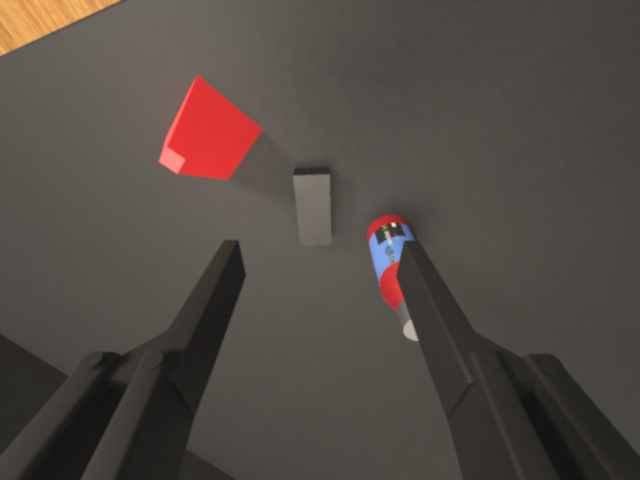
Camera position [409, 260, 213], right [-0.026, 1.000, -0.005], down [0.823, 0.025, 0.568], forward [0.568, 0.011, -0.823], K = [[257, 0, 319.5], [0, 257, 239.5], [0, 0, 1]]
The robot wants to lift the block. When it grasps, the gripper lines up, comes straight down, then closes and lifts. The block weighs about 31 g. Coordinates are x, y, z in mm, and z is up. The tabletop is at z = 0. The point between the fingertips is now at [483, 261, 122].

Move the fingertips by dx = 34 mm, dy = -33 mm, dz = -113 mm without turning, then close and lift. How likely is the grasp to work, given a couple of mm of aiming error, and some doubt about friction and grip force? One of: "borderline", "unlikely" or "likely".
unlikely

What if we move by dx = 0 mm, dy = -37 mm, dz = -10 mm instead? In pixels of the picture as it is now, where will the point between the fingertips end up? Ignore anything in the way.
[244, 244]

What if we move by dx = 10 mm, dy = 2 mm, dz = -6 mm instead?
[323, 267]

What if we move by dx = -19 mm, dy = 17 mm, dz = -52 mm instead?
[351, 176]

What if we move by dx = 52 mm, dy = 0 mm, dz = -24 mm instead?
[318, 298]
